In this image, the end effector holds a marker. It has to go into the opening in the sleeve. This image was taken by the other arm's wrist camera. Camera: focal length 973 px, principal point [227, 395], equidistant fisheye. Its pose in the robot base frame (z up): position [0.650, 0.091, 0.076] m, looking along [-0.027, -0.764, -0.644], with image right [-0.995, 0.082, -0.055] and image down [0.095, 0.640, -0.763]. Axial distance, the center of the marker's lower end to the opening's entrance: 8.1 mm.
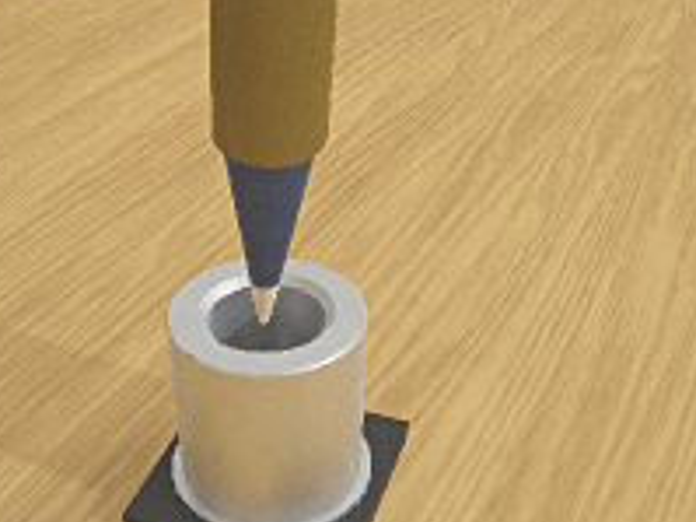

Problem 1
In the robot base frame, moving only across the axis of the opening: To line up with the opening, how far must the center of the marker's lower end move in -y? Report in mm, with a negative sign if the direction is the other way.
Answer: +14.1
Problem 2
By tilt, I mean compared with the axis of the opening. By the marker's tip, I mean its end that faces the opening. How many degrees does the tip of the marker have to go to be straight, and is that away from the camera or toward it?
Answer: 10°, toward the camera
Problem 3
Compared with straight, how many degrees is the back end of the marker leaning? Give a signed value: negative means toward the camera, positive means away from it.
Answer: -10°
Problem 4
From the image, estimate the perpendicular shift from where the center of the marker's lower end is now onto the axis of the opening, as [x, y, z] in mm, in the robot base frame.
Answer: [-1.8, -14.1, 0.0]
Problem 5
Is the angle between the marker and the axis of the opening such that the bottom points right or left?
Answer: Left
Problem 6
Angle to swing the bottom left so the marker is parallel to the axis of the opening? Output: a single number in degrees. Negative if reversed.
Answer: -3
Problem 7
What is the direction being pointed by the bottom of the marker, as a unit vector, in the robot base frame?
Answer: [0.04, -0.18, -0.98]
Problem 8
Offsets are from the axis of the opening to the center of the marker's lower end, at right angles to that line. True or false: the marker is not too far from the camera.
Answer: True
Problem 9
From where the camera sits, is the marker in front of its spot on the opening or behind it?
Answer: in front
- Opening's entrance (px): [266, 310]
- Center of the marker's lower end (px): [263, 320]
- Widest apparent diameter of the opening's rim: 120 px
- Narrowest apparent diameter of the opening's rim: 70 px
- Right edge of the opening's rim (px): [326, 308]
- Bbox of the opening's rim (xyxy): [206, 277, 326, 347]
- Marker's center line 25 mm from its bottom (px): [267, 191]
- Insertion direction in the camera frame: [0.06, 0.76, 0.64]
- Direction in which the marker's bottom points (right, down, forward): [0.00, 0.64, 0.77]
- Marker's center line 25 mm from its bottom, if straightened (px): [257, 175]
